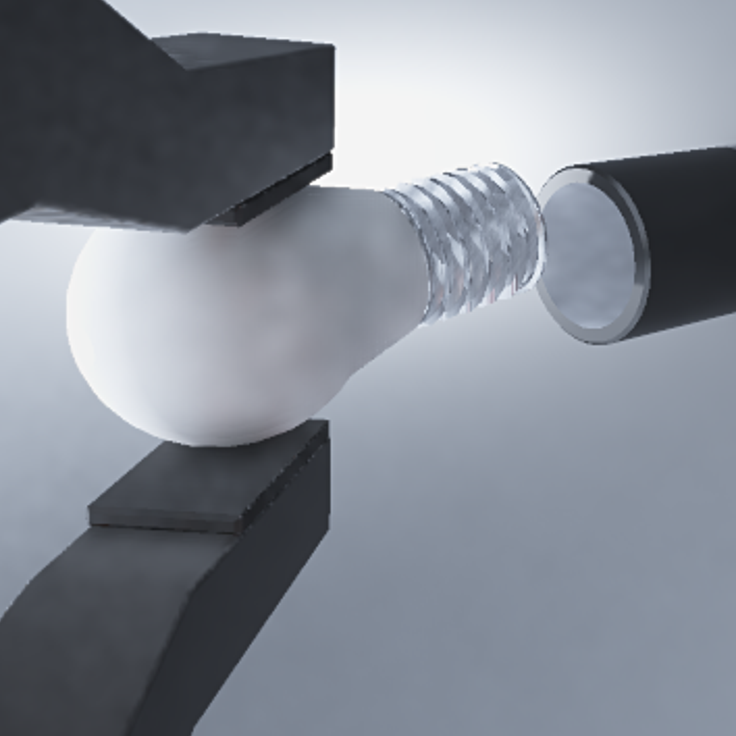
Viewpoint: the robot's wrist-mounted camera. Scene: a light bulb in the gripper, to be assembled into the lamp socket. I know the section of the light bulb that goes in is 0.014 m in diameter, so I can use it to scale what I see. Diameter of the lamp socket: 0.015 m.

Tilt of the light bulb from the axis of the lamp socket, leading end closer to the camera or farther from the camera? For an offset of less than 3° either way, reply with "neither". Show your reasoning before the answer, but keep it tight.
Leading end at x=506, y=227
30 mm back along its center line: x=214, y=310
If it were straight, that would be at x=211, y=273
The difference has a component of 5.7 px farther from the camera
At about 5.99 px/mm, that's 5.7 / 5.99 = 1.0 mm
Its rear end leans asin(1.0 / 30) = 2° that way, so its leading end points closer to the camera
=> neither
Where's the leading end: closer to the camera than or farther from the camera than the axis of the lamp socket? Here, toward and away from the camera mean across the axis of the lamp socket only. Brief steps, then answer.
Leading end at x=506, y=227, lamp socket at x=584, y=255
Gap along the axis ≈ 5.8 mm
Pushed straight in, it lands at x=553, y=219
Its miss has a component of 24.4 px farther from the camera
Scale that way ≈ 6.34 px/mm
Offset = 24.4 / 6.34 = 3.8 mm
=> farther
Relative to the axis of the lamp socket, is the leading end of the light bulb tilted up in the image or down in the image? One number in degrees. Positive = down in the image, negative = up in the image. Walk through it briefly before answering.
Leading end at x=506, y=227
30 mm back along its center line: x=214, y=310
If it were straight, that would be at x=211, y=273
The difference has a component of 36.6 px down in the image
At about 11.89 px/mm, that's 36.6 / 11.89 = 3.1 mm
Its rear end leans asin(3.1 / 30) = 6° that way, so its leading end points up in the image
=> -6
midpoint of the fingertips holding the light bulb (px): x=265, y=291
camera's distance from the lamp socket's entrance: 15.9 cm
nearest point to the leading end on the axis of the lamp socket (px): x=537, y=264
